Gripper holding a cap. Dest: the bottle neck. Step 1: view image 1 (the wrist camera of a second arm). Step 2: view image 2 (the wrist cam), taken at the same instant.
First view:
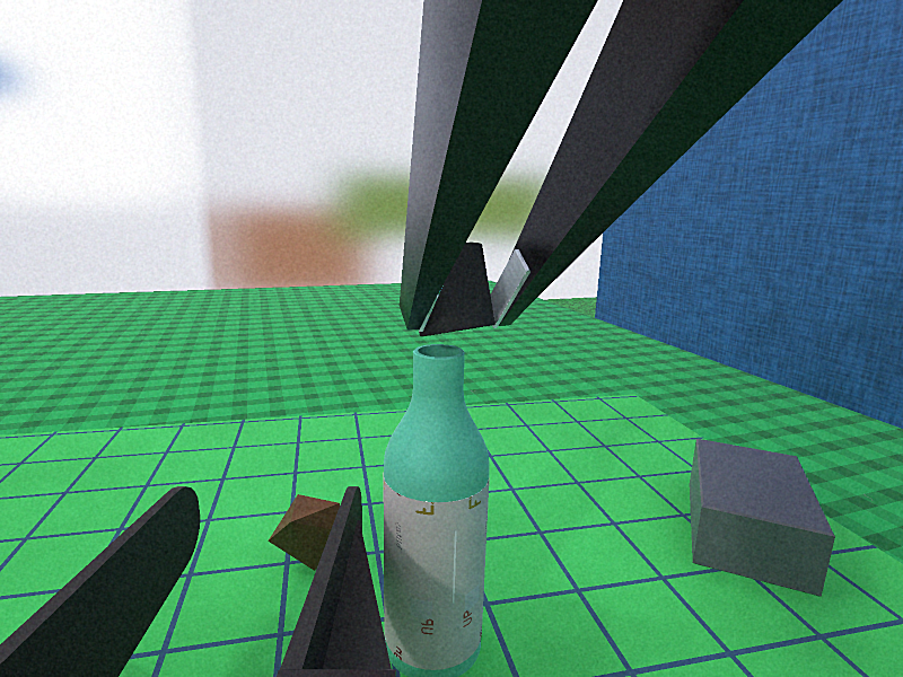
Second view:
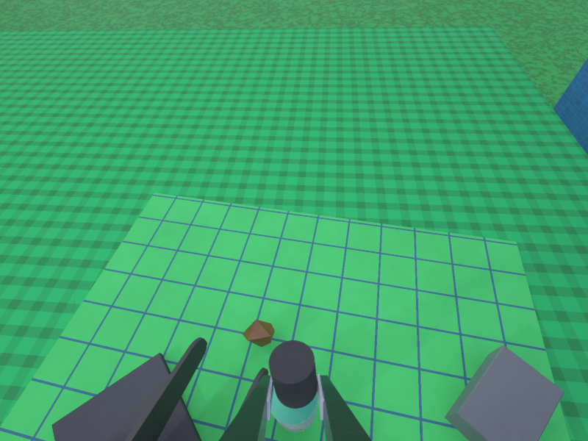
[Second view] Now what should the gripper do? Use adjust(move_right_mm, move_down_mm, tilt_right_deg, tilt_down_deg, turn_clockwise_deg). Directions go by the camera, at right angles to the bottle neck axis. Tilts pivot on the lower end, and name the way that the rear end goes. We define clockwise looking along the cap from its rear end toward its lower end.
adjust(-3.5, -2.6, 4, 18, 0)
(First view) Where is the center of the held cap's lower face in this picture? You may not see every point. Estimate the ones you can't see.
(457, 330)
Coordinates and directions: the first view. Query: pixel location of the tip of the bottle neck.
(439, 350)
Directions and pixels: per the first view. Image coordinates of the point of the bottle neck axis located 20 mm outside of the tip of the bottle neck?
(440, 267)
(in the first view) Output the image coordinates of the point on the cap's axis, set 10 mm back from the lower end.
(450, 289)
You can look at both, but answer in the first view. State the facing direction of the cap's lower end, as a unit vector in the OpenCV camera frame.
[0.16, 0.99, -0.01]
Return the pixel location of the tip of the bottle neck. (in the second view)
(288, 382)
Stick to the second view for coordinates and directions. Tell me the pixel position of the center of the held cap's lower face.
(296, 386)
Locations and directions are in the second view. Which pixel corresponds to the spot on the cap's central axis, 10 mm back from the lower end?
(293, 373)
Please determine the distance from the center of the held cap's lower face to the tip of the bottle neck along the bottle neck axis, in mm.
5.3
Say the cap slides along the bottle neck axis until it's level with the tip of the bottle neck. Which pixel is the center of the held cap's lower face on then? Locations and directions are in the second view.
(296, 388)
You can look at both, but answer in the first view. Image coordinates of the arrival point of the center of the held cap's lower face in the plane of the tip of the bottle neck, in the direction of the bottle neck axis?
(456, 352)
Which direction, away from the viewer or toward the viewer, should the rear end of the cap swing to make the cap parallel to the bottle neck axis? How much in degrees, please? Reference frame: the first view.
14.6° toward
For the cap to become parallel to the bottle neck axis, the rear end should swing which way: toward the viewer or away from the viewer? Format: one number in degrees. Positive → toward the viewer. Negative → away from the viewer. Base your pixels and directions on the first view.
14.6
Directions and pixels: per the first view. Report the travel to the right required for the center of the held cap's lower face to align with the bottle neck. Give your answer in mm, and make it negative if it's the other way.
-4.3
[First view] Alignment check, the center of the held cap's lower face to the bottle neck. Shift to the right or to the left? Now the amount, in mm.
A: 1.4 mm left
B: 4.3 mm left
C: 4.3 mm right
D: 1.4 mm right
B
